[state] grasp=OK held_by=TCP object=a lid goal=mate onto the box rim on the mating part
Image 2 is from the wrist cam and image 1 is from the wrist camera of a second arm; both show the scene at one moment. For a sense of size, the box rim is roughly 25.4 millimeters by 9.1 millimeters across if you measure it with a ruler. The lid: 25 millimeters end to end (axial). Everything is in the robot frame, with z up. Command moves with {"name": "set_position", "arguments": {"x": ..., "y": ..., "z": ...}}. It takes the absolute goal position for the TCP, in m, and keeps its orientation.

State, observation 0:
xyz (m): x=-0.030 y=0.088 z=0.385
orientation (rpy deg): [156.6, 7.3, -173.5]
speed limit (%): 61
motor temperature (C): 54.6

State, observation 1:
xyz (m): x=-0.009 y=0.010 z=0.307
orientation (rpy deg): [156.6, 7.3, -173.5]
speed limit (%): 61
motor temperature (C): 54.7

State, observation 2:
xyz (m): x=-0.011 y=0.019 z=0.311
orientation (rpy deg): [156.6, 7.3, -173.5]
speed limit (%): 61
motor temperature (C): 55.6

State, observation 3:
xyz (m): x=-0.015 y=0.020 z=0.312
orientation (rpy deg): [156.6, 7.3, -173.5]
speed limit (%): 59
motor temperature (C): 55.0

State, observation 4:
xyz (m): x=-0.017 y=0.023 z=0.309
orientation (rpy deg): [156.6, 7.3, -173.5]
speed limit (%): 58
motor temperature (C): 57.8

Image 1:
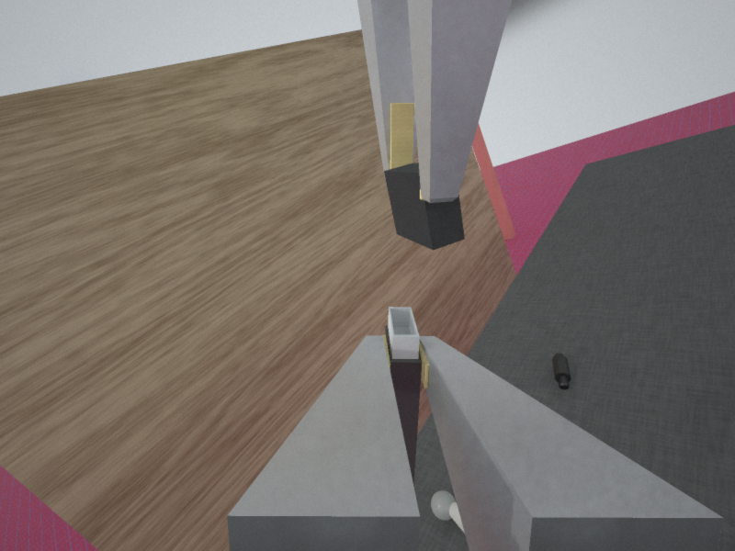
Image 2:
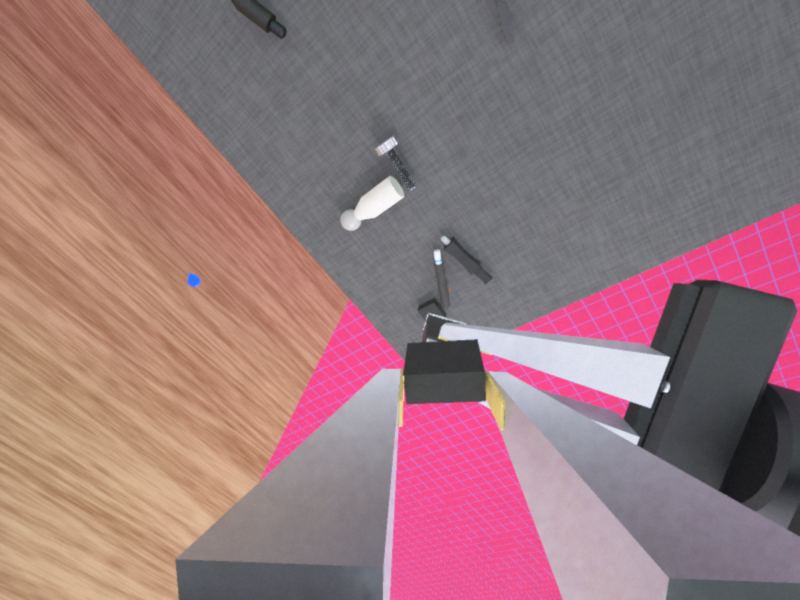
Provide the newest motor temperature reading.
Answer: 57.8 C
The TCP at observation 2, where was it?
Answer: x=-0.011 y=0.019 z=0.311
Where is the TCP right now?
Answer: x=-0.017 y=0.023 z=0.309
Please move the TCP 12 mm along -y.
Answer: {"name": "set_position", "arguments": {"x": -0.017, "y": 0.011, "z": 0.309}}
